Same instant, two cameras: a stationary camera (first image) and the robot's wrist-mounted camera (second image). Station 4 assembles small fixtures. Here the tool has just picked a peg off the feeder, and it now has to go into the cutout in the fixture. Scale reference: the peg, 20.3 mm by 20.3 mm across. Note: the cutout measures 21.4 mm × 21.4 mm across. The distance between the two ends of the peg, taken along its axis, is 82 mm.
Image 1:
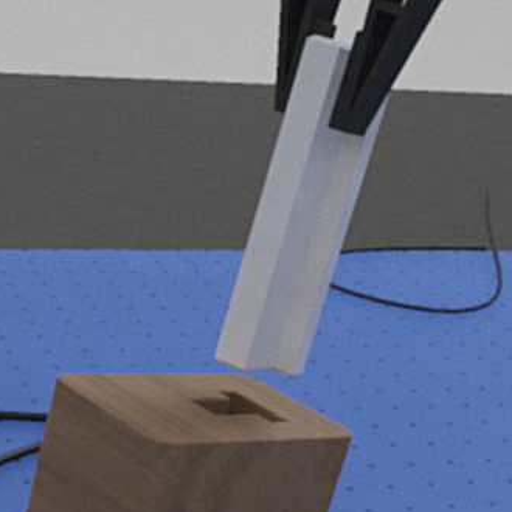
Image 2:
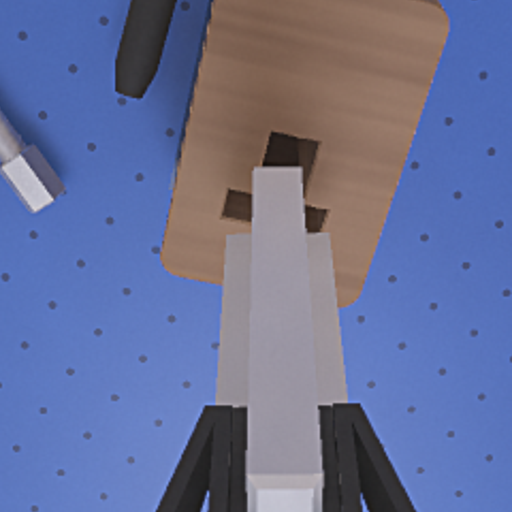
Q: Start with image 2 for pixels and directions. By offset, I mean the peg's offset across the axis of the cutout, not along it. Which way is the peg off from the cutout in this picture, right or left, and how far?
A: Left, 1.1 mm
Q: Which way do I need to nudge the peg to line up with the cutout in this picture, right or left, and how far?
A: Right, 1.1 mm
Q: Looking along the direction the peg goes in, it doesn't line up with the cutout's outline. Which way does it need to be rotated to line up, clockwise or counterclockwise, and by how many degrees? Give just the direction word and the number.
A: clockwise 14
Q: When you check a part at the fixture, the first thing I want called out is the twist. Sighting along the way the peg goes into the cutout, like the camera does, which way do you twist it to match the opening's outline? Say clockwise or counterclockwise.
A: clockwise
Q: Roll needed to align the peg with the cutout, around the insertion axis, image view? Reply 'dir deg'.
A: cw 14
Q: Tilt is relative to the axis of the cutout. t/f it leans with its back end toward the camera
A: false
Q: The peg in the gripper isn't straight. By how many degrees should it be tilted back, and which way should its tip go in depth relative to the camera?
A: 2°, tip away from the camera
